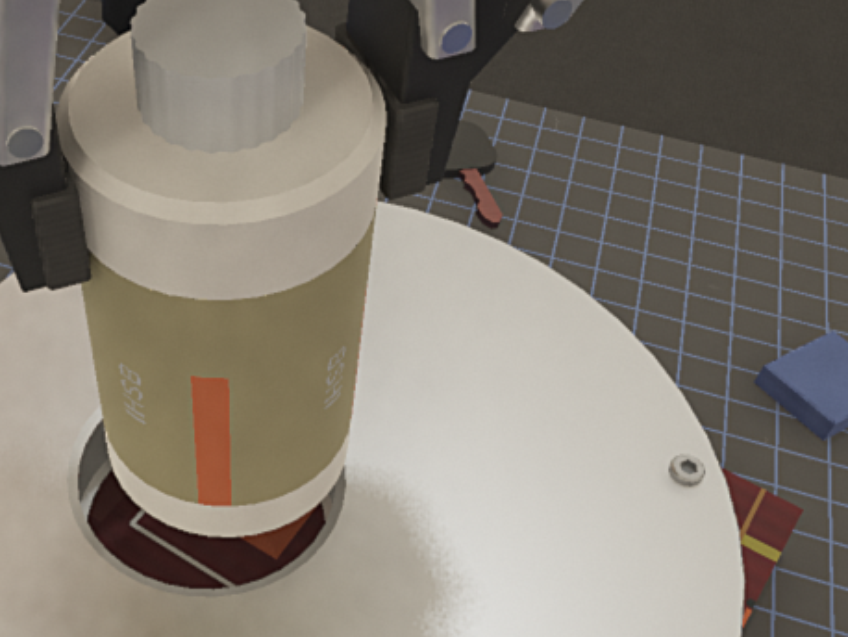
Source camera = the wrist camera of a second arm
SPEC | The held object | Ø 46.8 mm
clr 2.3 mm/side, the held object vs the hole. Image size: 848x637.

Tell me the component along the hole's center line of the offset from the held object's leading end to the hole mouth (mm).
6.7

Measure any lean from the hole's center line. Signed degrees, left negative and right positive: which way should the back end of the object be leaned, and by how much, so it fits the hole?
+2°

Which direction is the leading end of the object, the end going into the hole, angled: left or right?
right

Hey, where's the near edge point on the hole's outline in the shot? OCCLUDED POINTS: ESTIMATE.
[203, 587]

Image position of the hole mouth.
[206, 472]

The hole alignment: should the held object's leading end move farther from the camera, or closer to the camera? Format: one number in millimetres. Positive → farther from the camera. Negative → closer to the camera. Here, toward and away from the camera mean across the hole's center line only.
-3.2

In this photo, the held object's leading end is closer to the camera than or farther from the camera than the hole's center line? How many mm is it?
3.2 mm farther

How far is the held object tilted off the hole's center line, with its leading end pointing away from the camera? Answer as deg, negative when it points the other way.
-1

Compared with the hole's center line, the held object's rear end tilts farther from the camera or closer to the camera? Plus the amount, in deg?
1° farther

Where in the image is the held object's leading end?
[227, 439]

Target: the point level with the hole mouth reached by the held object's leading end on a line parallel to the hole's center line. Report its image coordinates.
[227, 459]

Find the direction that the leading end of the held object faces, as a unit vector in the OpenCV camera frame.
[0.03, 0.61, 0.79]

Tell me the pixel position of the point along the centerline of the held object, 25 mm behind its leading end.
[226, 357]

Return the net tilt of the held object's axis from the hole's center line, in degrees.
2
